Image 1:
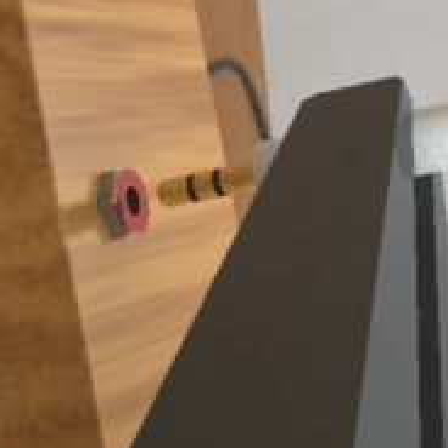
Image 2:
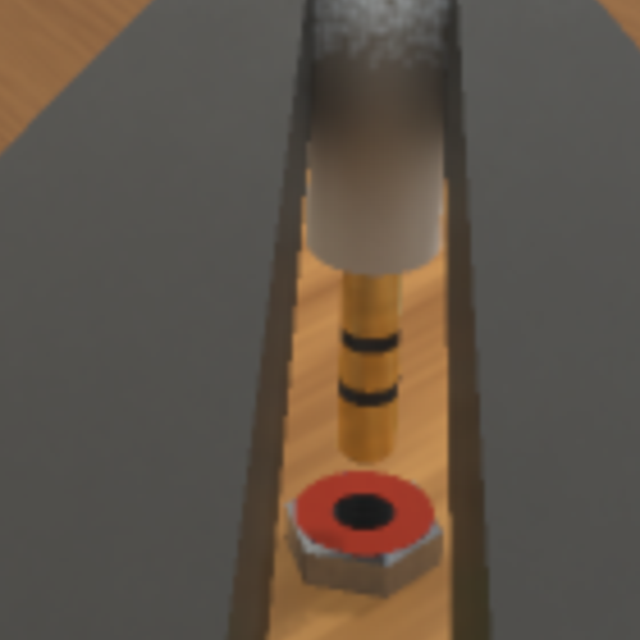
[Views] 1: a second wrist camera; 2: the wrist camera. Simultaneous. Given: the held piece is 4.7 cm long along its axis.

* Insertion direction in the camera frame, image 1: [-0.93, 0.21, 0.31]
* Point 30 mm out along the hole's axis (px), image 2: [380, 51]
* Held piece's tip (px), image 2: [366, 452]
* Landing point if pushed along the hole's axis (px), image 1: [133, 200]
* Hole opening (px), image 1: [133, 201]
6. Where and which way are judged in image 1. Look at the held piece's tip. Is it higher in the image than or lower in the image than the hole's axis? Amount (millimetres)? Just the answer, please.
Higher, 0.1 mm
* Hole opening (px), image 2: [364, 512]
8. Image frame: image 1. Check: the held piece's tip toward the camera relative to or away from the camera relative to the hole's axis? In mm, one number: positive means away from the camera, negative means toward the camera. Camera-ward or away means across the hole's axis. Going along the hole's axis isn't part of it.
0.1
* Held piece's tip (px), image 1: [162, 194]
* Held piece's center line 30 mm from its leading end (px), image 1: [389, 148]
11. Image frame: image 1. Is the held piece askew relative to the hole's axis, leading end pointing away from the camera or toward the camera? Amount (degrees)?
0°
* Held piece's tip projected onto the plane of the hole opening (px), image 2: [364, 511]
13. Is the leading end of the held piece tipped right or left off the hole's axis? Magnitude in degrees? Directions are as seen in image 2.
0°
